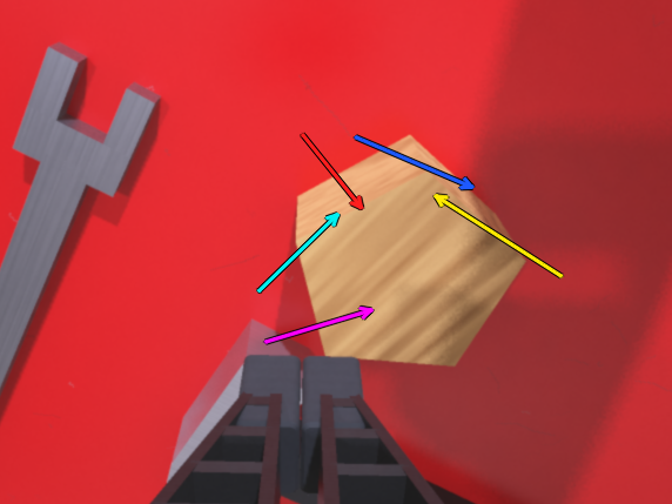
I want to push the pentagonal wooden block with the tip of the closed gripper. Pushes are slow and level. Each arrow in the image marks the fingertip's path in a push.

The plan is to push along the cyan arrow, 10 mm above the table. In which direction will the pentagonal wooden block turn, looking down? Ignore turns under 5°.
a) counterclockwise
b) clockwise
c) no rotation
b
